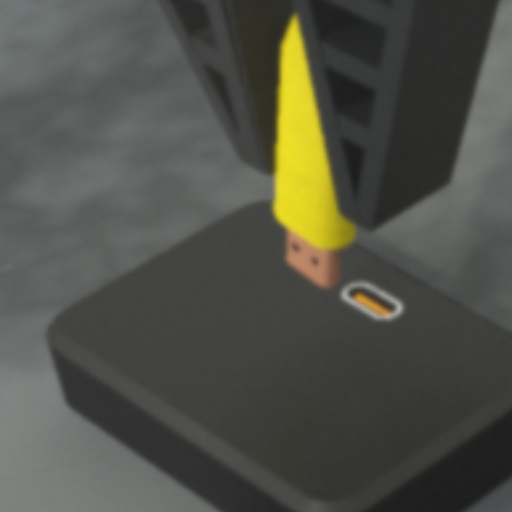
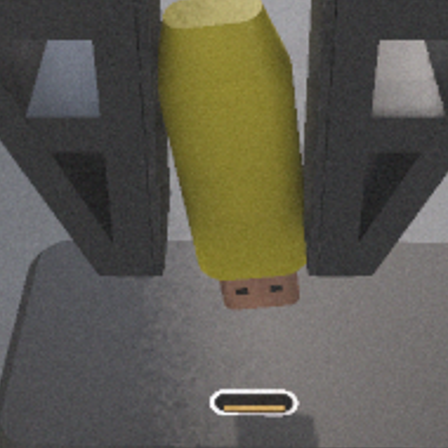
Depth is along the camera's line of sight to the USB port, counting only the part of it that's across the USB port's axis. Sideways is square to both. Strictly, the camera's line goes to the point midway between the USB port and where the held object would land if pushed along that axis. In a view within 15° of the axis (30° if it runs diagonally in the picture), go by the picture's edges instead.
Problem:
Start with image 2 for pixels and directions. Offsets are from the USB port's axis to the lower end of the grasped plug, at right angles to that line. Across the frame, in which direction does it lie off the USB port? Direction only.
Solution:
right
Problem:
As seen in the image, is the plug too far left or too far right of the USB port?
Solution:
Too far right
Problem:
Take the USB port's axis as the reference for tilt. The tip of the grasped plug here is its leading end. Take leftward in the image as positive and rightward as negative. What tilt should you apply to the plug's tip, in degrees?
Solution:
7°
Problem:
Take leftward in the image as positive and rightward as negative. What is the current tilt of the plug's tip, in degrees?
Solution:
-7°
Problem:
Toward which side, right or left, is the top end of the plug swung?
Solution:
left
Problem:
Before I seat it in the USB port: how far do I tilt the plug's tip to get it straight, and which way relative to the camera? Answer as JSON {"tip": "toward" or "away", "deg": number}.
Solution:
{"tip": "toward", "deg": 10}
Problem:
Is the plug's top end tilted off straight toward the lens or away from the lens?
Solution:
Toward the lens, 10 degrees.
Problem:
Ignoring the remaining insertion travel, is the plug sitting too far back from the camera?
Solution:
Yes.
